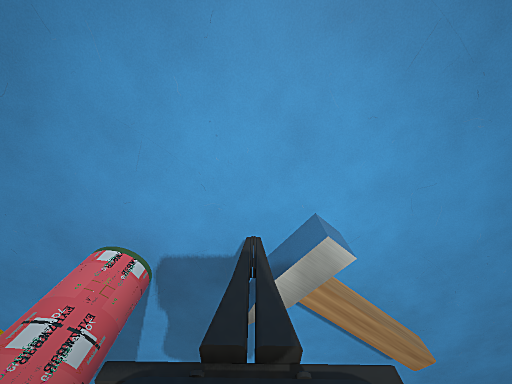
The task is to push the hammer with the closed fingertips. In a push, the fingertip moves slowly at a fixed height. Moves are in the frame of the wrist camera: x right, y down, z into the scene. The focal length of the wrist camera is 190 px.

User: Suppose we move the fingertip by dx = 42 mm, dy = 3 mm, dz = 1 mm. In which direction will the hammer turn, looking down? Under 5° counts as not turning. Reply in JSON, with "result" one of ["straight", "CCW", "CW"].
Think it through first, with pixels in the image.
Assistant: The push goes from (253, 240) to (309, 244).
In the image, it goes mostly right.
The center of mass is at (299, 275). Projected to the push's height, it's at (298, 270).
The push's line passes above the center of mass.
Pushing right, above the center of mass, turns it clockwise.
Answer: {"result": "CW"}

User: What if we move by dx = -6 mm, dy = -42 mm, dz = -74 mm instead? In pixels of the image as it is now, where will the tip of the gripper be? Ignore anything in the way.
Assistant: (233, 175)

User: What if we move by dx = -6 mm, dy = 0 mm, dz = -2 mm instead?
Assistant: (245, 241)
